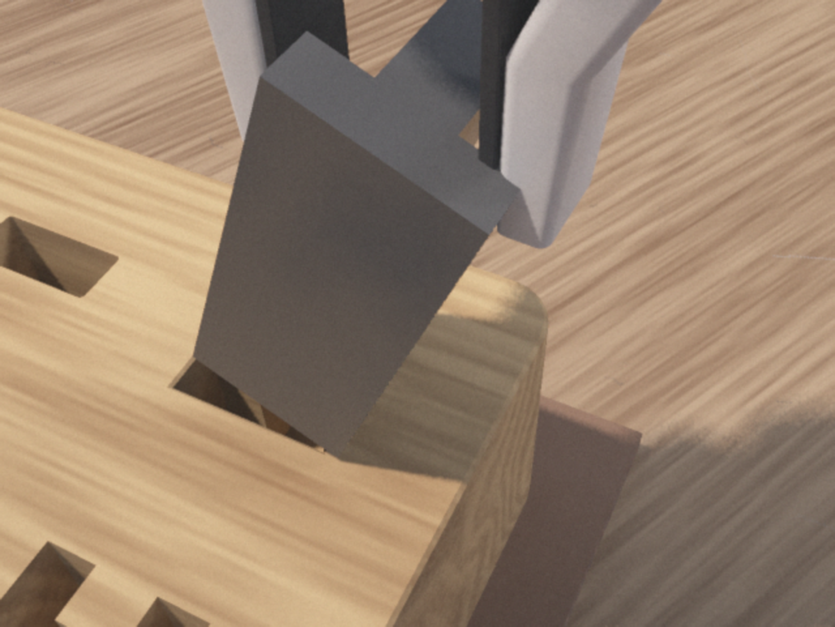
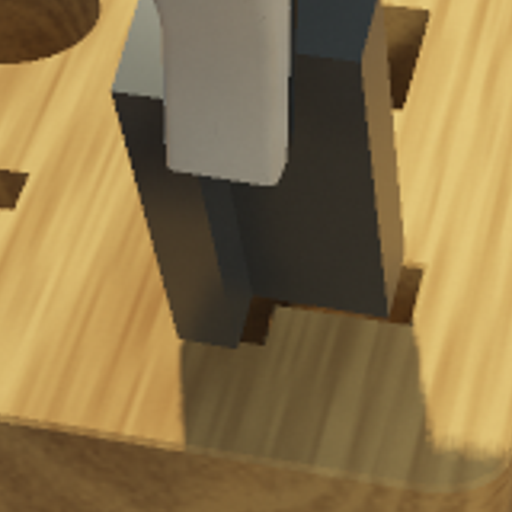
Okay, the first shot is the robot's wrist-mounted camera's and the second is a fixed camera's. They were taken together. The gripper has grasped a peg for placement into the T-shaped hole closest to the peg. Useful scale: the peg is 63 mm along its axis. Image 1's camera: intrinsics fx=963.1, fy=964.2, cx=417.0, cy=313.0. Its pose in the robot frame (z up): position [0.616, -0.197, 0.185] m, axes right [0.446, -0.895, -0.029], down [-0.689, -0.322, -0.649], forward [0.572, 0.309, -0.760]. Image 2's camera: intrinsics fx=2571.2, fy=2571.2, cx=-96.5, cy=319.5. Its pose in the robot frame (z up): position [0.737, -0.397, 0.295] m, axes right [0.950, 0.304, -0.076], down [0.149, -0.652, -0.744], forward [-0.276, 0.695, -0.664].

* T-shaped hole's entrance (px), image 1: (292, 352)
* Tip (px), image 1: (313, 345)
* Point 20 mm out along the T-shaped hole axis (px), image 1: (275, 269)
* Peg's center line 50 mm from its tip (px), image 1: (403, 155)
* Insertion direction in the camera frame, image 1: [0.03, 0.65, 0.76]
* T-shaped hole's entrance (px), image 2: (313, 278)
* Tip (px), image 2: (298, 268)
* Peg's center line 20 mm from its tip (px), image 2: (286, 195)
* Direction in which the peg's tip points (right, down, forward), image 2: [0.21, 0.45, 0.87]
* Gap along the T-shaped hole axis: 6 mm
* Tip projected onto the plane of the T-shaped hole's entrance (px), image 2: (297, 303)
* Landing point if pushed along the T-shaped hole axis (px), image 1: (317, 369)
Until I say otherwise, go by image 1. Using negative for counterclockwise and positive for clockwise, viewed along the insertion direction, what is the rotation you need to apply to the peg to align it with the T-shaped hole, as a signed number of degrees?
-3°
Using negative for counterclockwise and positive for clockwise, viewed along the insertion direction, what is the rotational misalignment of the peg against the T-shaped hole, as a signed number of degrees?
+3°
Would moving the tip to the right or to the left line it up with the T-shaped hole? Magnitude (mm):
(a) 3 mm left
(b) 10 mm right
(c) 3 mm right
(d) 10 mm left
a
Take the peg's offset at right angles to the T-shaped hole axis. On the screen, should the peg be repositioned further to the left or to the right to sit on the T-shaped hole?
It should be repositioned further to the left.
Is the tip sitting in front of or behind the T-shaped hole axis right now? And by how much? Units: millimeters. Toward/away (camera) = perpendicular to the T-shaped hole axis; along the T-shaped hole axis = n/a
In front, 4 mm
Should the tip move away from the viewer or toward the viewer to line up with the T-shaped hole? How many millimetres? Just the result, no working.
Away, 4 mm
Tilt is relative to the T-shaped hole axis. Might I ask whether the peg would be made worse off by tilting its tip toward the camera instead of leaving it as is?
No
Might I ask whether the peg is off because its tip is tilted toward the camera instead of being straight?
No
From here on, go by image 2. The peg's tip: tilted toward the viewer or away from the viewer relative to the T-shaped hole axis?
Away
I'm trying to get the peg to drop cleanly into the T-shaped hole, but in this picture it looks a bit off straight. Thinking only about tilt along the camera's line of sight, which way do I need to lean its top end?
Away from the camera
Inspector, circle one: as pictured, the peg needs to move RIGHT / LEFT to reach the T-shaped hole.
Right
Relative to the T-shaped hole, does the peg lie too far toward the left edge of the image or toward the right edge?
It lies too far toward the left edge.
